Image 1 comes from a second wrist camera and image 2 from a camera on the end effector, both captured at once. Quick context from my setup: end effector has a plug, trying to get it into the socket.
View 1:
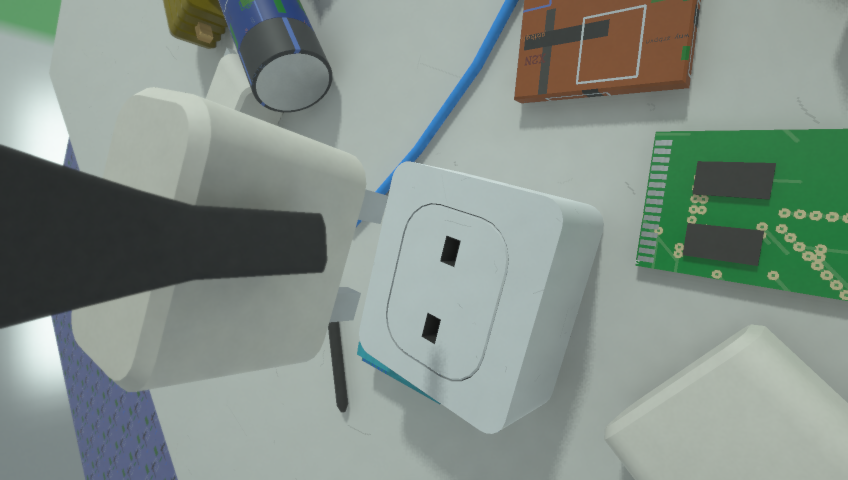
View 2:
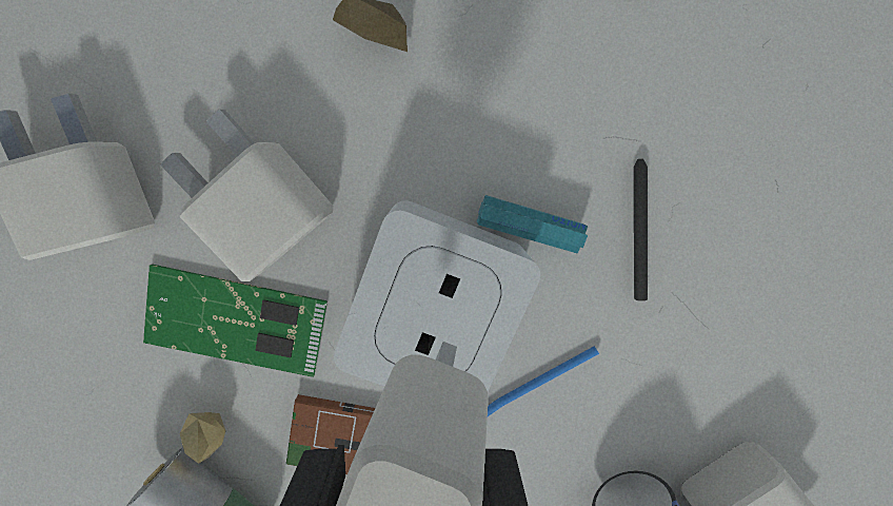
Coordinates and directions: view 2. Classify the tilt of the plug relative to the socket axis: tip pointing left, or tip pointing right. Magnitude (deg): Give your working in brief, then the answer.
Tip at [432, 384]
30 mm back along its center line: [411, 466]
If it were straight, that would be at [431, 458]
The difference has a component of 19.7 px left
At about 4.7 px/mm, that's 19.7 / 4.7 = 4.2 mm
Its rear end leans asin(4.2 / 30) = 8° that way, so its tip points right
Answer: right, 8°
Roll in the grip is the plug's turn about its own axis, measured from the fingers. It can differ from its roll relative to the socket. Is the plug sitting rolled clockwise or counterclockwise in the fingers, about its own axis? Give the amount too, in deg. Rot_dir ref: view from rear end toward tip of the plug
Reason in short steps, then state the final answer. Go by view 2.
Across its tip, its midline runs from [426, 381] to [439, 387]
Square in the fingers, that would run from [425, 383] to [439, 385]
So it's rolled about 20° clockwise
Answer: clockwise, 20°
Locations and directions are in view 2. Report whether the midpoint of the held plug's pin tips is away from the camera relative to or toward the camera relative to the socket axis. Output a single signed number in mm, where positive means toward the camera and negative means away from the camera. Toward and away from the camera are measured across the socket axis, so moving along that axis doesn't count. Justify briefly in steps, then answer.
View 2: tip at [432, 384], socket at [437, 315]
View 1: tip at [365, 256], socket at [440, 290]
Let g be the gap along the axis, d the offset away from view 2's camera, and s the offset to the right in view 2
s ≈ -1.0 mm
In view 2 it looks 19.0 mm out along the axis: 0.37 g + 0.93 d + 0.01 s = 19.0
In view 1 it looks 15.5 mm out along the axis: 0.62 g - 0.08 d + 0.78 s = 15.5
Solving: g = 27.5 mm, d = 9.5 mm
Answer: -9.5
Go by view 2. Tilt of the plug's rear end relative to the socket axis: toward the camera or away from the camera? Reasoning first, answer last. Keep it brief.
If it were straight, the plug would be seen about 30° from end-on
It's seen about 35° from end-on
Its rear end leans 35 - 30 = 5° away from the camera, so its tip points toward the camera
Answer: away
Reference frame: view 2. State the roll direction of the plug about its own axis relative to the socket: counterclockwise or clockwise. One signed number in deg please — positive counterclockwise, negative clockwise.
1
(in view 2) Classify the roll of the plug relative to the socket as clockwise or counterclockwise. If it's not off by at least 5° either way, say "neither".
neither
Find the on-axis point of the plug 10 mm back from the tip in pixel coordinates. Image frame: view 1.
[333, 253]
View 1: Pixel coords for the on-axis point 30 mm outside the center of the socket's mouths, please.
[354, 301]
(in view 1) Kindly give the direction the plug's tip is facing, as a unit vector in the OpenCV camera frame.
[0.54, 0.09, 0.84]
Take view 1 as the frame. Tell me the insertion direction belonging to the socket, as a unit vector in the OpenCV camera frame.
[0.65, 0.01, 0.76]
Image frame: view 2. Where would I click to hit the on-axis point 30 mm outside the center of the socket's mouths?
[436, 357]
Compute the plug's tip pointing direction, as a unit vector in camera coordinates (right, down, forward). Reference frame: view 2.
[0.14, -0.30, 0.94]
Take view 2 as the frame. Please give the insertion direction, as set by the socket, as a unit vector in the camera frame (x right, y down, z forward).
[0.00, -0.23, 0.97]
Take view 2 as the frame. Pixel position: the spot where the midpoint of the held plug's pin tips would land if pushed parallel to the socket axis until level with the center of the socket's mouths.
[433, 342]
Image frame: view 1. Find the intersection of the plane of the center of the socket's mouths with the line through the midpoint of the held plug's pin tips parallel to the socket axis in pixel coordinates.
[441, 254]
